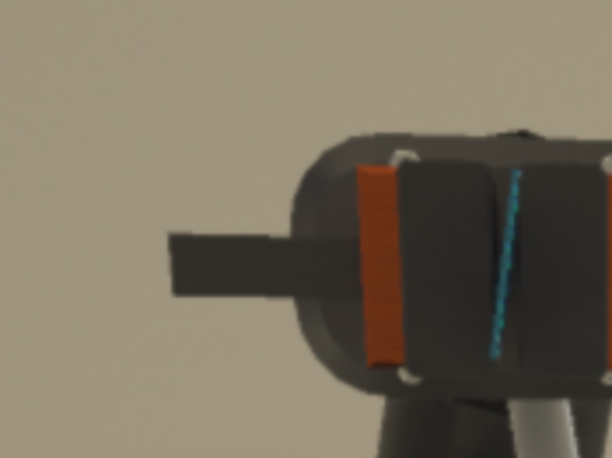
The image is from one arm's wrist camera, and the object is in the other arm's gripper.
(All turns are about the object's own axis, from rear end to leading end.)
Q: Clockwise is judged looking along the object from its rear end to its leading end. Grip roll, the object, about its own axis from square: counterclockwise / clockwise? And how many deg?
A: Counterclockwise, 8°
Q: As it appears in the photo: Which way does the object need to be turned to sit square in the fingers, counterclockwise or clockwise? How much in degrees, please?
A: Counterclockwise, 8°
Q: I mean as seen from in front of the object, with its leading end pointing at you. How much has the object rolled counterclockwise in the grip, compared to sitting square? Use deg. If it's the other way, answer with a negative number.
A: -8
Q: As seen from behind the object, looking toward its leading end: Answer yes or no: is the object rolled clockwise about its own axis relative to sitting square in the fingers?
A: No
